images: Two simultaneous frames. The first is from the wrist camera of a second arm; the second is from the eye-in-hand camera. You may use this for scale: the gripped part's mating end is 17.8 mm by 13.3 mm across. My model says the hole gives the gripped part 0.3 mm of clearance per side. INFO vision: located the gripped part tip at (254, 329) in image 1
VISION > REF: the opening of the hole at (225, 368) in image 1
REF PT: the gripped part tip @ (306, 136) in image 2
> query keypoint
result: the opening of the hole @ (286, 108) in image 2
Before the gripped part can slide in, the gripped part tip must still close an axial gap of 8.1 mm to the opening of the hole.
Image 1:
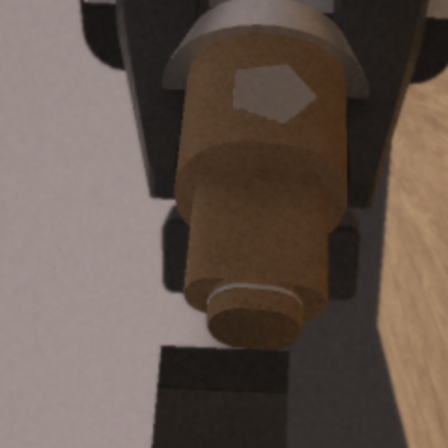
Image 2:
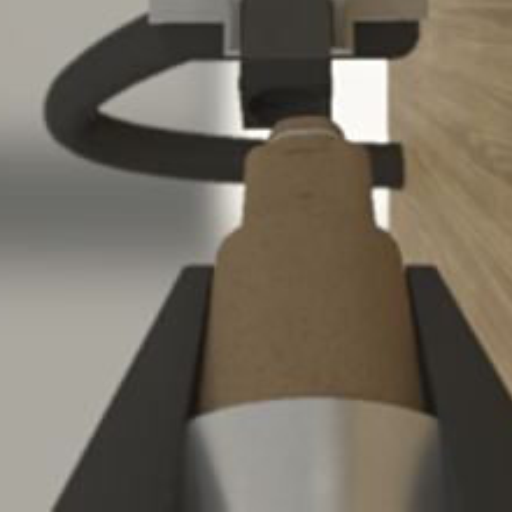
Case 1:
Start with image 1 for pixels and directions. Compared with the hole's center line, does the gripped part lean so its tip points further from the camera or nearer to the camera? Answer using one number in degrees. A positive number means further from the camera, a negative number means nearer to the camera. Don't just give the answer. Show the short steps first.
Tip at (254, 329)
50 mm back along its center line: (263, 137)
If it were straight, that would be at (265, 110)
The difference has a component of 24.5 px further from the camera
At about 3.1 px/mm, that's 24.5 / 3.1 = 7.9 mm
Its back end leans asin(7.9 / 50) = 9° that way, so its tip points nearer to the camera
=> -9
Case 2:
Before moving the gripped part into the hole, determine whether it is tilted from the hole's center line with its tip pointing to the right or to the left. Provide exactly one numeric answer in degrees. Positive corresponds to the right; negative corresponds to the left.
0
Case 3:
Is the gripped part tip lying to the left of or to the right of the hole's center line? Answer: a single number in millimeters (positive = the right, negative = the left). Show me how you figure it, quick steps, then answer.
Tip at (254, 329), hole at (225, 368)
Gap along the axis ≈ 8.1 mm
Pushed straight in, it lands at (252, 370)
Its miss has a component of 26.3 px to the right
Scale that way ≈ 5.55 px/mm
Offset = 26.3 / 5.55 = 4.7 mm
=> +4.7
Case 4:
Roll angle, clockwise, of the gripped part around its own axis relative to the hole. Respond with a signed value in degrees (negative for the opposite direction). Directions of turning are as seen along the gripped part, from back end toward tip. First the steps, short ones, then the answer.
Across its tip, its midline runs from (208, 325) to (299, 334)
Matched to the hole, that would run from (208, 327) to (299, 331)
So it's rolled about 5° anticlockwise
=> -5
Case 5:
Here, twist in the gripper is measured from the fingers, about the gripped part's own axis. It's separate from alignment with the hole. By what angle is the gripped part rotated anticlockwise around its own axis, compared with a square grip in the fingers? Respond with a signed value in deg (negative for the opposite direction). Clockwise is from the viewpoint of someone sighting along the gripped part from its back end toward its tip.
+4
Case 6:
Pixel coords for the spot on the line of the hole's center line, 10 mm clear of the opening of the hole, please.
(228, 319)
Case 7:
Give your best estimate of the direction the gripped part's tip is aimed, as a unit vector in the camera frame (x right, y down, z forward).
[-0.04, 0.85, -0.53]
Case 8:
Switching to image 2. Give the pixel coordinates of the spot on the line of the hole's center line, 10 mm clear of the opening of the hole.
(285, 144)
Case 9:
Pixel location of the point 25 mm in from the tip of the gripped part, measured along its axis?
(308, 232)
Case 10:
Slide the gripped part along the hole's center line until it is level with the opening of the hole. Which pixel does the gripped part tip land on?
(306, 107)
